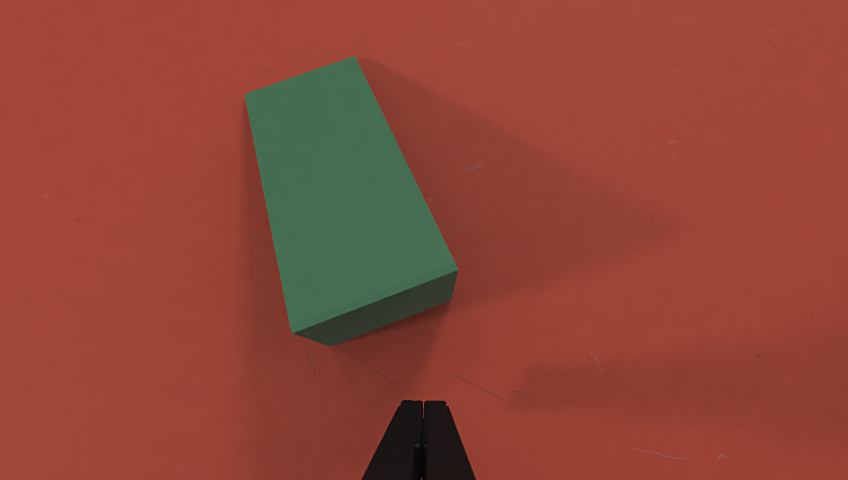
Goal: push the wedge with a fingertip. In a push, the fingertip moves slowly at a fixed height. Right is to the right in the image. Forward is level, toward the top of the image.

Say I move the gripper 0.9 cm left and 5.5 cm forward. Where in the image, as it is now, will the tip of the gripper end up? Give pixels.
(392, 227)

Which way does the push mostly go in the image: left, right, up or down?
up

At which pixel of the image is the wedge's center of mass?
(350, 215)

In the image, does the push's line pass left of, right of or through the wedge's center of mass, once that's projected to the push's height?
Right of it

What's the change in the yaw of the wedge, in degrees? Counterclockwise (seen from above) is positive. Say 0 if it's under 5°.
11

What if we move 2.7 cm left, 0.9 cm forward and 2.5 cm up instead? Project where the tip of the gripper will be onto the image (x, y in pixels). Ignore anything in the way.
(305, 388)
